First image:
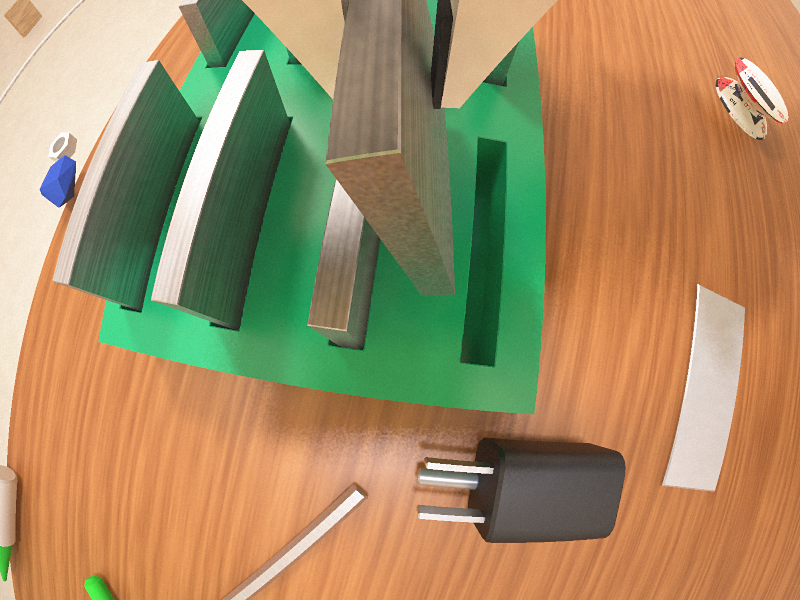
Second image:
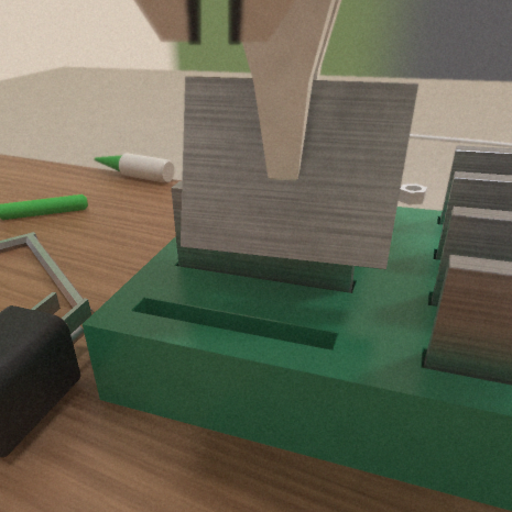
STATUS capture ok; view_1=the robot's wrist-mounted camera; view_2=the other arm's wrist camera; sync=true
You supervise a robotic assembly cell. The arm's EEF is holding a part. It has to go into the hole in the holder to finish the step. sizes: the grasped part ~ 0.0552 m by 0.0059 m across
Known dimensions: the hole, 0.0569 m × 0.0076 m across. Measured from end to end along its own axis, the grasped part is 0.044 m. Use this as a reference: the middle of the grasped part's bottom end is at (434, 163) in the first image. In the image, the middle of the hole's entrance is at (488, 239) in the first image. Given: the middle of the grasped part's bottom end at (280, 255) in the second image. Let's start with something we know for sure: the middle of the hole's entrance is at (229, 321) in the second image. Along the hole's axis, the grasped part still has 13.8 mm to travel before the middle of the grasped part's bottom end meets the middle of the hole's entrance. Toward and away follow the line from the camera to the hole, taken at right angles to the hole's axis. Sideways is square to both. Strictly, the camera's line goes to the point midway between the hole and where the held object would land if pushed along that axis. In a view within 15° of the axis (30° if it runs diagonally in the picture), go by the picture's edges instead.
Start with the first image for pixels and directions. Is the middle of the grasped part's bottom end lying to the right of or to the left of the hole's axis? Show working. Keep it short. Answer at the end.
Bottom at (434, 163), hole at (488, 239)
Gap along the axis ≈ 13.8 mm
Pushed straight in, it lands at (427, 193)
Its miss has a component of 73.8 px left
Scale that way ≈ 4.32 px/mm
Offset = 73.8 / 4.32 = 17.1 mm
Answer: Left

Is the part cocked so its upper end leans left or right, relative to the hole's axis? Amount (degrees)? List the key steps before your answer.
Bottom at (434, 163)
30 mm back along its center line: (401, 52)
If it were straight, that would be at (456, 55)
The difference has a component of 51.6 px left
At about 7.06 px/mm, that's 51.6 / 7.06 = 7.3 mm
Its upper end leans asin(7.3 / 30) = 14° that way, so its bottom points right
Answer: 14° left

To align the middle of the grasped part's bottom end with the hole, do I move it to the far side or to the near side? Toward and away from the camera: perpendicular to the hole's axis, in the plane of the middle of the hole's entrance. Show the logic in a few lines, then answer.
The first image: bottom at (434, 163), hole at (488, 239)
The second image: bottom at (280, 255), hole at (229, 321)
Let g be the gap along the axis, d the offset away from the first image's camera, and s the offset to the right in the first image
s ≈ -17.1 mm
In the first image it looks 6.6 mm out along the axis: 0.42 g + 0.88 d + 0.2 s = 6.6
In the second image it looks 17.3 mm out along the axis: 0.82 g - 0.35 d - 0.44 s = 17.3
Solving: g = 13.9 mm, d = 4.7 mm
Answer: Near side

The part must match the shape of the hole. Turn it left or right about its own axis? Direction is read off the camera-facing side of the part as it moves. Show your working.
Across its bottom, its midline runs from (419, 164) to (448, 161)
Matched to the hole, that would run from (419, 163) to (448, 163)
So it's rolled about 7° right
Answer: Left
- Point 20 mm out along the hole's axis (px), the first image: (514, 202)
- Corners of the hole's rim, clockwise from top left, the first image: (478, 136), (506, 142), (494, 366), (460, 362)
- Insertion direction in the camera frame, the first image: [-0.03, 0.20, 0.98]
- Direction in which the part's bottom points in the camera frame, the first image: [0.22, 0.22, 0.95]
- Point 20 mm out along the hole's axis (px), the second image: (227, 255)
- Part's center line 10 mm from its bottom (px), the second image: (283, 219)
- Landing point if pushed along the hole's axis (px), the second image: (278, 298)
